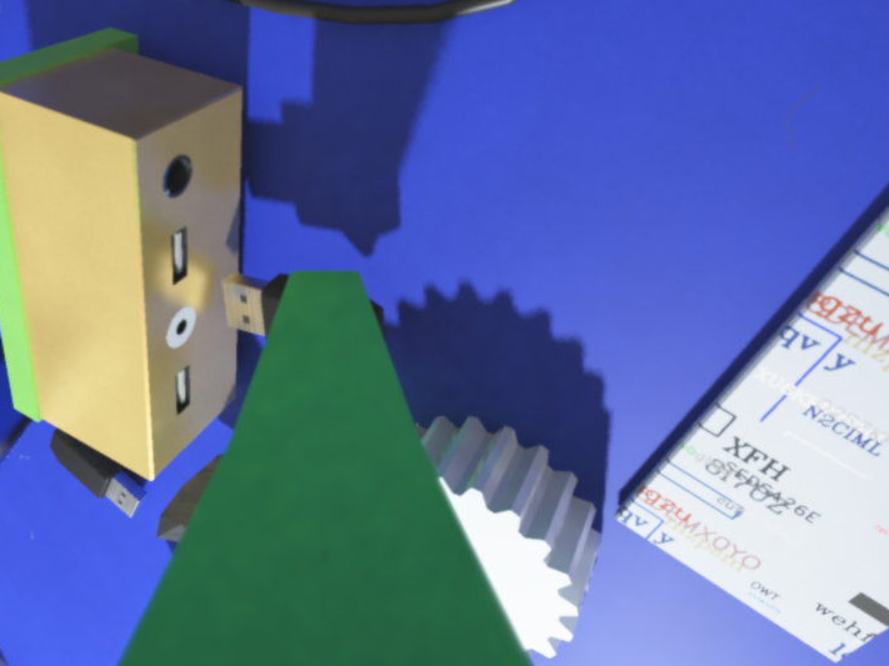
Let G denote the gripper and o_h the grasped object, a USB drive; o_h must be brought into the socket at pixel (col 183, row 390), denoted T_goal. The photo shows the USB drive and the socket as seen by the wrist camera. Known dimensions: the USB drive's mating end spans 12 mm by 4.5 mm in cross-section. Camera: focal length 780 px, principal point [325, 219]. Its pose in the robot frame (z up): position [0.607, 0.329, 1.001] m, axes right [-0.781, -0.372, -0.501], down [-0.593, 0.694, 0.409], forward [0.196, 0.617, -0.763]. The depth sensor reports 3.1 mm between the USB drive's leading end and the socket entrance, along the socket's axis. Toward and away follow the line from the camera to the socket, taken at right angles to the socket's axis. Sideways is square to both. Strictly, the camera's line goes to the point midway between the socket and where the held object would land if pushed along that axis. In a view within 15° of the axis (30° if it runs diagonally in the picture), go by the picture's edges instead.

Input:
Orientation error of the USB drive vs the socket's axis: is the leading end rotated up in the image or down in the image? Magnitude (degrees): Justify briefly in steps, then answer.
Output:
Leading end at [230, 299]
10 mm back along its center line: [266, 308]
If it were straight, that would be at [267, 314]
The difference has a component of 5.3 px up in the image
At about 4.54 px/mm, that's 5.3 / 4.54 = 1.2 mm
Its tail end leans asin(1.2 / 10) = 7° that way, so its leading end points down in the image
=> Down, 7°
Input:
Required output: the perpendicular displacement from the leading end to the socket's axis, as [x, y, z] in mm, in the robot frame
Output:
[-6.7, 17.9, 13.5]
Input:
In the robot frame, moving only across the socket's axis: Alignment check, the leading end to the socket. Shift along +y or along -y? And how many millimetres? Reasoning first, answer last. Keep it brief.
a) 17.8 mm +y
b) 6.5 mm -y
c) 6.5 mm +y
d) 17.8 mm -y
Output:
Move down in the image ≈ 23.0 mm, along [-0.24, 0.64, 0.73]
Move farther from the camera ≈ 4.6 mm, along [-0.26, 0.68, -0.69]
y: 23.0 × 0.64 + 4.6 × 0.68 = 17.8 mm
=> a
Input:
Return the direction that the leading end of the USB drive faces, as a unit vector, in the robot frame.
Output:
[0.86, 0.51, -0.01]
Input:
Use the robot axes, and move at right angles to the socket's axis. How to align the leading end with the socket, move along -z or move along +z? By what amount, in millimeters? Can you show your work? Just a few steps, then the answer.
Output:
Move down in the image ≈ 23.0 mm, along [-0.24, 0.64, 0.73]
Move farther from the camera ≈ 4.6 mm, along [-0.26, 0.68, -0.69]
z: 23.0 × 0.73 + 4.6 × -0.69 = 13.6 mm
=> +z, 13.6 mm
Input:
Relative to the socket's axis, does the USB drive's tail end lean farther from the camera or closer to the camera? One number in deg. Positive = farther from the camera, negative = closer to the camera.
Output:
-8
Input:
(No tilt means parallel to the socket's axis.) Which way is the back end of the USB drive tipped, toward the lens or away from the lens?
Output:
Toward the lens
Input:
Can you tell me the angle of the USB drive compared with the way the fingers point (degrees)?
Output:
60°
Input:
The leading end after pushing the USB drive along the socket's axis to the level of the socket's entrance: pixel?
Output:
[219, 294]
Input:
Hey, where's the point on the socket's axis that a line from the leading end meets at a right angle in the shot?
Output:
[194, 396]
